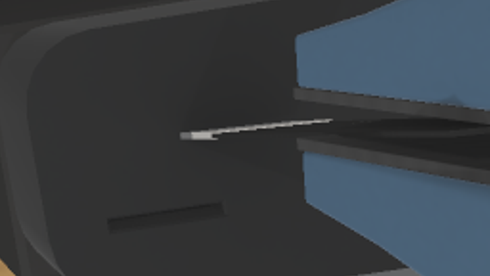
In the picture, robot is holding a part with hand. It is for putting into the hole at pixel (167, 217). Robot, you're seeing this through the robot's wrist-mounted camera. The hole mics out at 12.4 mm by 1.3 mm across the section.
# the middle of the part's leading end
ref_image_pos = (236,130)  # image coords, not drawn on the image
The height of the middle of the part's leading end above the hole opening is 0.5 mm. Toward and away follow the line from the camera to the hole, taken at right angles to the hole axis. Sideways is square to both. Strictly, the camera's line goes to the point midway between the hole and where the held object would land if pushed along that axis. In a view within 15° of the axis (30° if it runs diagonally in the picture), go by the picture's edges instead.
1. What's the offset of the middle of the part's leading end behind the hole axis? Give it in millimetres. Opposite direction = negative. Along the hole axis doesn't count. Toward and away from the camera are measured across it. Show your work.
Tip at (236,130), hole at (167,217)
Gap along the axis ≈ 0.5 mm
Pushed straight in, it lands at (234,129)
Its miss has a component of 26.6 px away from the viewer
Scale that way ≈ 9.4 px/mm
Offset = 26.6 / 9.4 = 2.8 mm
Answer: 2.8
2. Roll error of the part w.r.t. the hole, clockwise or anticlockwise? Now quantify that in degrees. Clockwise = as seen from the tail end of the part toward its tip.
Clockwise, 3 deg
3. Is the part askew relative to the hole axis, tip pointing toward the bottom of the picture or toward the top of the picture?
Down
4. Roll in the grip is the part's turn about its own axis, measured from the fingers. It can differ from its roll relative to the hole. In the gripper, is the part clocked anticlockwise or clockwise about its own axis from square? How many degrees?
Anticlockwise, 5 deg
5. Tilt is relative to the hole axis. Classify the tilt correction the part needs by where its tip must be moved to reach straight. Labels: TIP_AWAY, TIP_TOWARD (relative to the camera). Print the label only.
TIP_TOWARD
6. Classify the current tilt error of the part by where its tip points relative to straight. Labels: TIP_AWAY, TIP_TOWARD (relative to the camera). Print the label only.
TIP_AWAY
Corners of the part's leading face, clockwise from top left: (179,132), (291,121), (292,127), (181,139)
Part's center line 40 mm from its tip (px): (425,126)
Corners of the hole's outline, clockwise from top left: (109,219), (223,202), (225,214), (111,231)
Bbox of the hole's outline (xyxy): [109, 202, 225, 231]
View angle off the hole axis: 23 deg
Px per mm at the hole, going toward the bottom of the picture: 9.1
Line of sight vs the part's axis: 19 deg
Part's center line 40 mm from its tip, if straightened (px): (465,205)
